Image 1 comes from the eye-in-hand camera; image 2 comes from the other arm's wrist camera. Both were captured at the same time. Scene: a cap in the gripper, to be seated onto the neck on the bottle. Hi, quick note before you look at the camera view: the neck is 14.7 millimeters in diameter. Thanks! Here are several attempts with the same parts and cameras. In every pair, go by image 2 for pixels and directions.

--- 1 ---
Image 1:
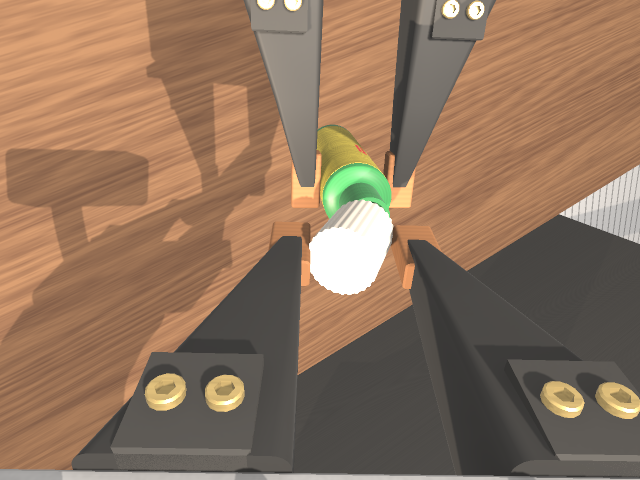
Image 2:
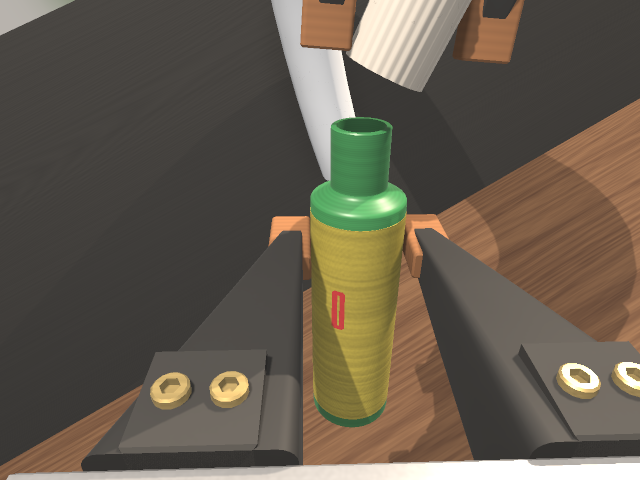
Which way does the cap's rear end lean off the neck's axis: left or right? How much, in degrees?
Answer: right, 24°
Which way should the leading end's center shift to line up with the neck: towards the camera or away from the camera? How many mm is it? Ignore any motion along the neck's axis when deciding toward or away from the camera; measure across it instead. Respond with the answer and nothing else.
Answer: away, 1 mm
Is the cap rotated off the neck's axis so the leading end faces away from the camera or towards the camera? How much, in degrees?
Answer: towards, 3°
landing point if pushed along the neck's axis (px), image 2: [380, 126]

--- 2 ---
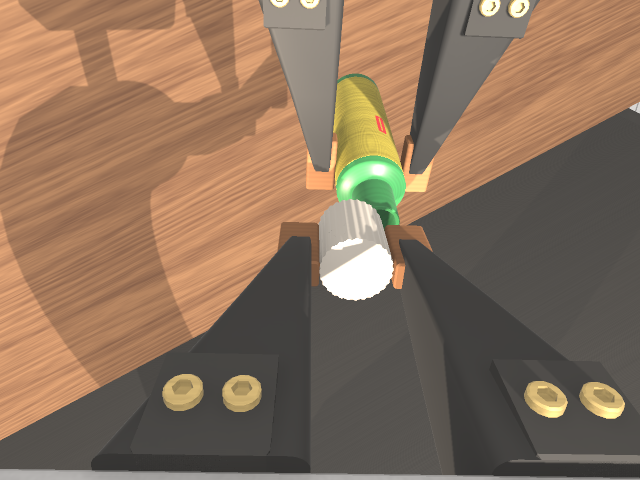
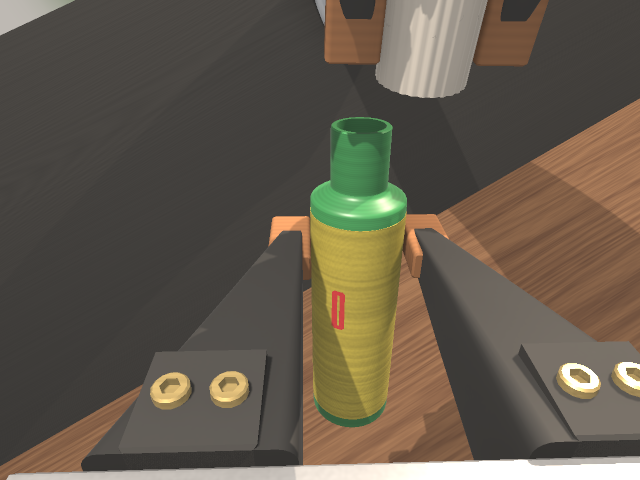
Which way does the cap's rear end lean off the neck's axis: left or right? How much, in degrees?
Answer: right, 3°
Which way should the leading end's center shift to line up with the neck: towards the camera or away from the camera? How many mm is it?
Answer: away, 6 mm
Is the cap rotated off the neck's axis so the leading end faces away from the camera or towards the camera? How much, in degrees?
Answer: away, 12°
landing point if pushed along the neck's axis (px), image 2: [414, 135]
